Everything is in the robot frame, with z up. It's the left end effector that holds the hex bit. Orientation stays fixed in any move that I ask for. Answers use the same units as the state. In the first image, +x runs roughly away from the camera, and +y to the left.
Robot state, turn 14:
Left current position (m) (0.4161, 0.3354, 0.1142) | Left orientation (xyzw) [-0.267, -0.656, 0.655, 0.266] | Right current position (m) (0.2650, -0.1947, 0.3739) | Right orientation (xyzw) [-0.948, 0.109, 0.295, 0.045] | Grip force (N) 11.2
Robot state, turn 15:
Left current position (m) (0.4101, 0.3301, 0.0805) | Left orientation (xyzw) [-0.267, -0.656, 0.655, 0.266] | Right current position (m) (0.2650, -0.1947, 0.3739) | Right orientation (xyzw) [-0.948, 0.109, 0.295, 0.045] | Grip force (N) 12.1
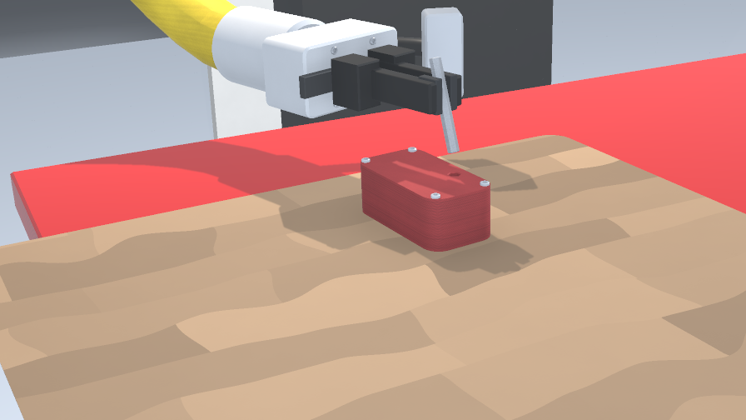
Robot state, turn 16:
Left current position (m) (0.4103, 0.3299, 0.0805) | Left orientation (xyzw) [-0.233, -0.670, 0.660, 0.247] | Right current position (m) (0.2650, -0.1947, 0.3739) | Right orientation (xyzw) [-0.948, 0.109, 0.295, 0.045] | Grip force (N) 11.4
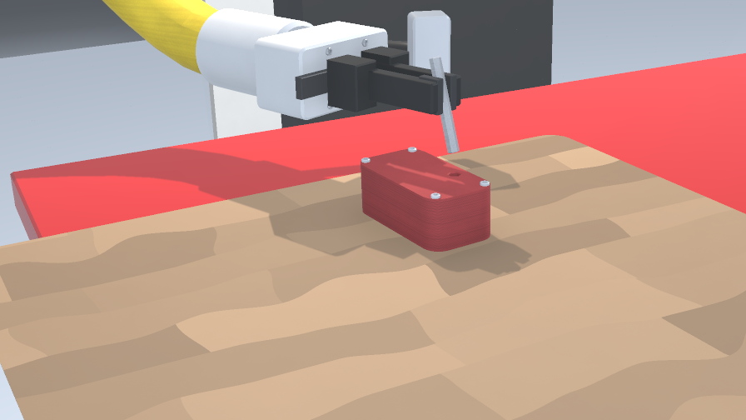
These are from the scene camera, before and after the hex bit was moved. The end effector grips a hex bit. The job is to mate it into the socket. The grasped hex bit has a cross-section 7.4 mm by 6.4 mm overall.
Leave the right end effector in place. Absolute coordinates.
(0.2650, -0.1947, 0.3739)

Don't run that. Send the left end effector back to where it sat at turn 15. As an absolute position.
(0.4101, 0.3301, 0.0805)
